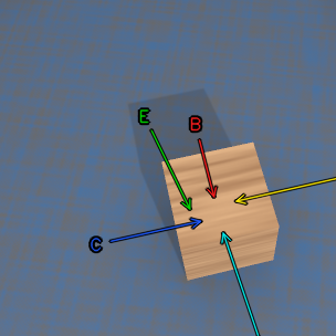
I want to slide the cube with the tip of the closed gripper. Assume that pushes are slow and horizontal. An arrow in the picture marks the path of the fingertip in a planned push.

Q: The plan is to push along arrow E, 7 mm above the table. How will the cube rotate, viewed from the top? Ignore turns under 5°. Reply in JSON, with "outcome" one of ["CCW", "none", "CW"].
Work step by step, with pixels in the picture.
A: The push goes from [151, 130] to [189, 208].
In the picture, it goes mostly down.
The center of mass is at [219, 212]. Projected to the push's height, it's at [220, 223].
The push's line passes left of the center of mass.
Pushing down, left of the center of mass, turns it counterclockwise.
Answer: {"outcome": "CCW"}
